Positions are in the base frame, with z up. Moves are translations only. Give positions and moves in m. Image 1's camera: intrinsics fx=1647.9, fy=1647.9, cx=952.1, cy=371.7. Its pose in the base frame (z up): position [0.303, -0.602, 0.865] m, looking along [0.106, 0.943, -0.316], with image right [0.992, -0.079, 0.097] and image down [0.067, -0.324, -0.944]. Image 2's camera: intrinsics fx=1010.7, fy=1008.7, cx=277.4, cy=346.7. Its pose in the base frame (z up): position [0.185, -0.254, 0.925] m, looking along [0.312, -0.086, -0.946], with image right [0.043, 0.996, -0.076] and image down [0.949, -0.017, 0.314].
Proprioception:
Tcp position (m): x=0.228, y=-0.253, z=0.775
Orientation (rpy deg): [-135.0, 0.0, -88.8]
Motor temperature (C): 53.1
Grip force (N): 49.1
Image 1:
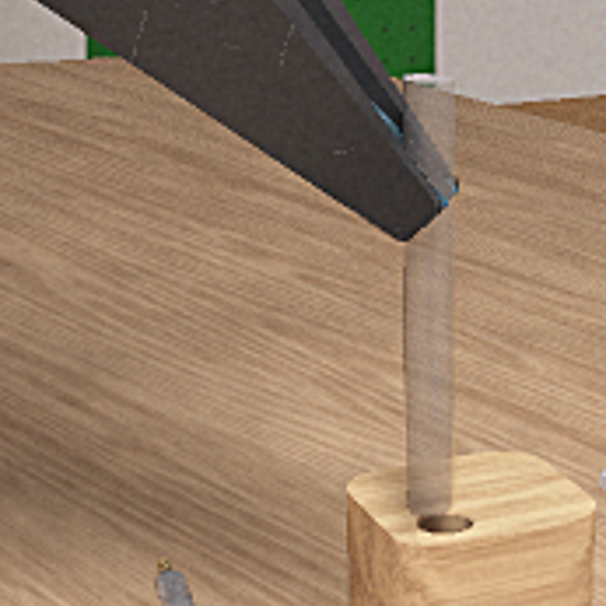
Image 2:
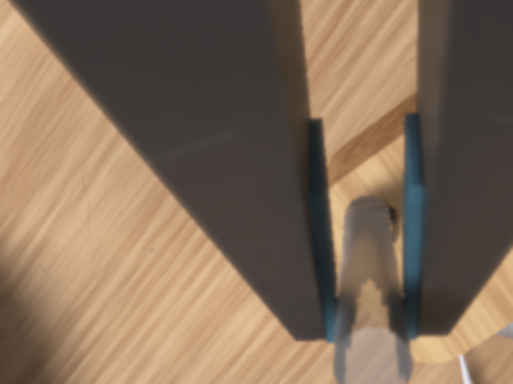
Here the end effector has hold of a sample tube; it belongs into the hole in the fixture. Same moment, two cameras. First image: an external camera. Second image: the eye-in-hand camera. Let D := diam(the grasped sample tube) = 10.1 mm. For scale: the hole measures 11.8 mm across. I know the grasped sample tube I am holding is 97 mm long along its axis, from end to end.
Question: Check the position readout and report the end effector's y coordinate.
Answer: -0.253
